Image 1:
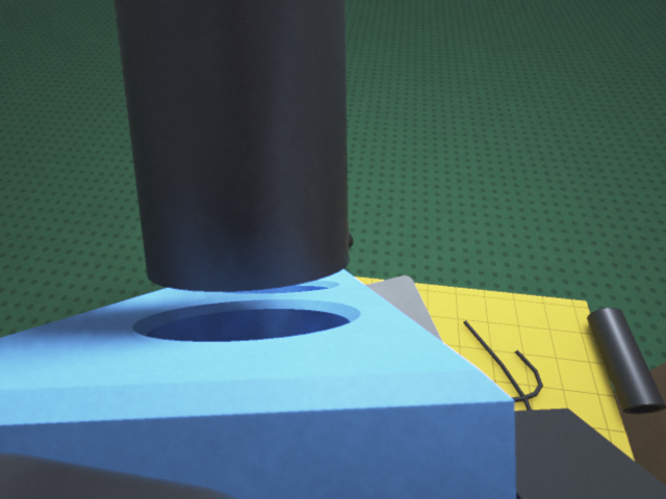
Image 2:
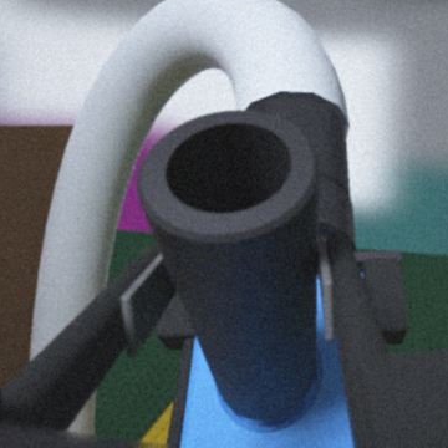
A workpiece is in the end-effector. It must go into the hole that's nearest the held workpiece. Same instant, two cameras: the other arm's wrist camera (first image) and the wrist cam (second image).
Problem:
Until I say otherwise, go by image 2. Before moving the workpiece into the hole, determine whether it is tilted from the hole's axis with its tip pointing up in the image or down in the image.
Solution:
down
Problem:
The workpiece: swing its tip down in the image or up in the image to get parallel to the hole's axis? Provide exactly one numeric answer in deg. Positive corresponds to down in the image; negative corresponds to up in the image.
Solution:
-10
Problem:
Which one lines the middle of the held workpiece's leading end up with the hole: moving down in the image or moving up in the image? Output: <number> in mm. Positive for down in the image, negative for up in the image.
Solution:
0.3
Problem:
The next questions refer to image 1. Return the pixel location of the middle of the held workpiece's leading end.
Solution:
(253, 263)
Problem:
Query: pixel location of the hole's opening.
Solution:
(253, 314)
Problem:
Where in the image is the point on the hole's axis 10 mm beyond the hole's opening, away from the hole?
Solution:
(252, 263)
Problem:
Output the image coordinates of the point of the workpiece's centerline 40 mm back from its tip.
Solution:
(238, 37)
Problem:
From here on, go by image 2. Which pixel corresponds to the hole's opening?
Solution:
(269, 370)
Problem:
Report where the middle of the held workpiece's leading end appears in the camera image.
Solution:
(266, 364)
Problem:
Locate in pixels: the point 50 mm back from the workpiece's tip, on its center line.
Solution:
(254, 300)
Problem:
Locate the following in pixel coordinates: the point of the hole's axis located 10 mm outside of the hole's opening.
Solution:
(267, 365)
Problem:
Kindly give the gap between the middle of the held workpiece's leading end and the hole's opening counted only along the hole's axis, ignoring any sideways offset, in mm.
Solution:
10.1 mm
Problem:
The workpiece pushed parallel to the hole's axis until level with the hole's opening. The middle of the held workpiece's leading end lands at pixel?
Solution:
(268, 369)
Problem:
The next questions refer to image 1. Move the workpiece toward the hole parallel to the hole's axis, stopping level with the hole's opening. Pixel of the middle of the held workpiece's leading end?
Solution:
(254, 314)
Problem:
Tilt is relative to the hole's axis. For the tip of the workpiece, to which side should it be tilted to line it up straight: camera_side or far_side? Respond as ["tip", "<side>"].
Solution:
["tip", "camera_side"]
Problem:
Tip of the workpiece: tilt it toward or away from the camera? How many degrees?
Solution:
Toward, 10°
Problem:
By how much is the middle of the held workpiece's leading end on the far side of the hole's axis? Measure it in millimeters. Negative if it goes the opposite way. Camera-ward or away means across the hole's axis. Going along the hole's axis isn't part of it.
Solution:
-0.3
